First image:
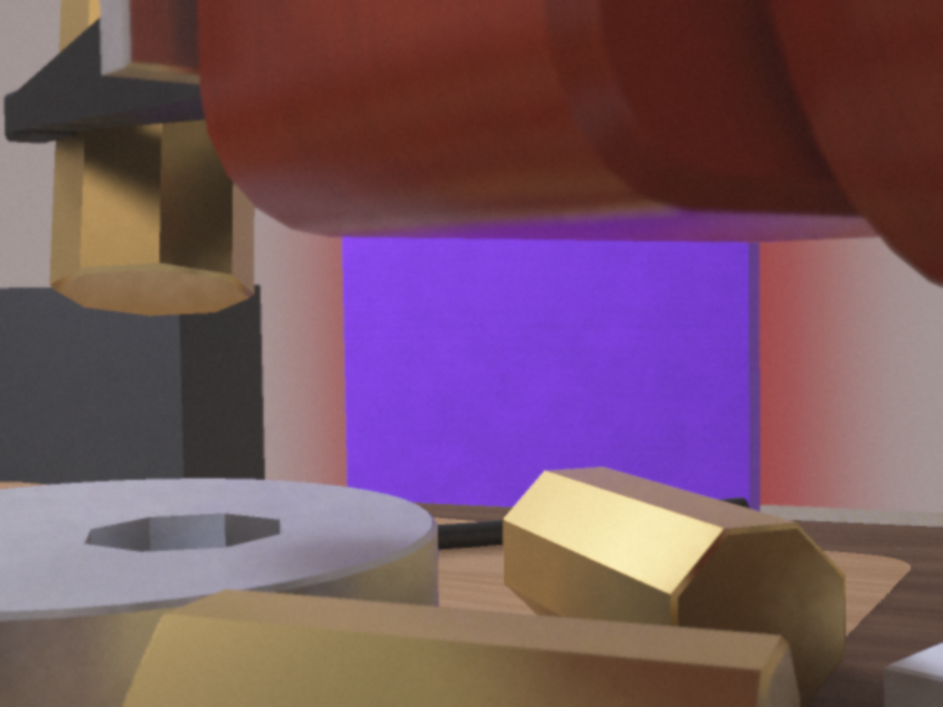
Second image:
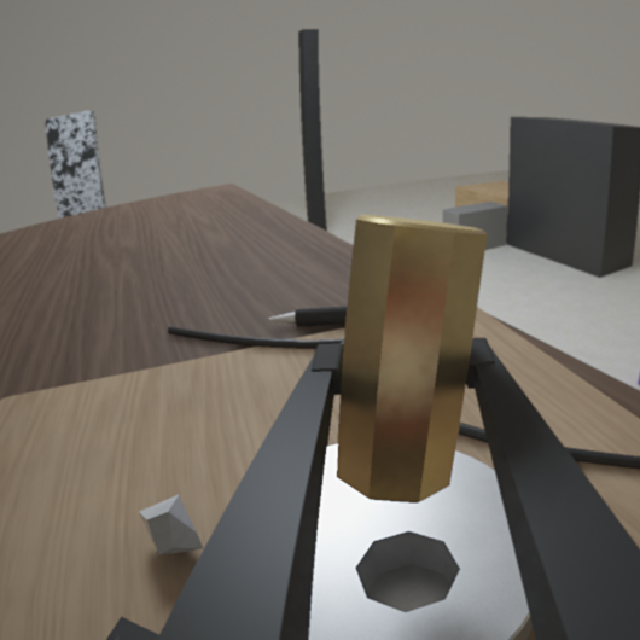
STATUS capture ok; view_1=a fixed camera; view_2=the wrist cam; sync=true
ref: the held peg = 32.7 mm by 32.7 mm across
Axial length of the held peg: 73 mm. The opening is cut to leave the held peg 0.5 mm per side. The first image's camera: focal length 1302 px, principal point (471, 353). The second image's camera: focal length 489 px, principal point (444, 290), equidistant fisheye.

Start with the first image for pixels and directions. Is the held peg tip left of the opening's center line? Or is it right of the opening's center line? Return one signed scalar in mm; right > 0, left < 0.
-4

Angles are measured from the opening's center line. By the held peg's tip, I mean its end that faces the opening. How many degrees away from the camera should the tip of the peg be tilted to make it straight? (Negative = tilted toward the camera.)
14°

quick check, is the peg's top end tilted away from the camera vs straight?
yes

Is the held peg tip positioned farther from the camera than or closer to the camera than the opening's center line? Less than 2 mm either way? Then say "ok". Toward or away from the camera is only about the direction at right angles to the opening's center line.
Farther

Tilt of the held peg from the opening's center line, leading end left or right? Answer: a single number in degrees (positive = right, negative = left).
-3

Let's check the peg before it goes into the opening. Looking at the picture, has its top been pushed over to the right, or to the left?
Right
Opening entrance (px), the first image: (186, 531)
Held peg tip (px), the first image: (153, 294)
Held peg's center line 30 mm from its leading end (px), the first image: (157, 134)
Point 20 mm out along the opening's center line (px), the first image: (183, 418)
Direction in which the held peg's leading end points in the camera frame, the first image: [0.03, 0.98, -0.20]
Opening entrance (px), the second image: (407, 569)
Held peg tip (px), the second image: (392, 472)
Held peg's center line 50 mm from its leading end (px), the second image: (410, 309)
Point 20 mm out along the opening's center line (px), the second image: (404, 533)
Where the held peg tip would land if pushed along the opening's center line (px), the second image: (400, 556)
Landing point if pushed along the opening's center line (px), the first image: (160, 528)
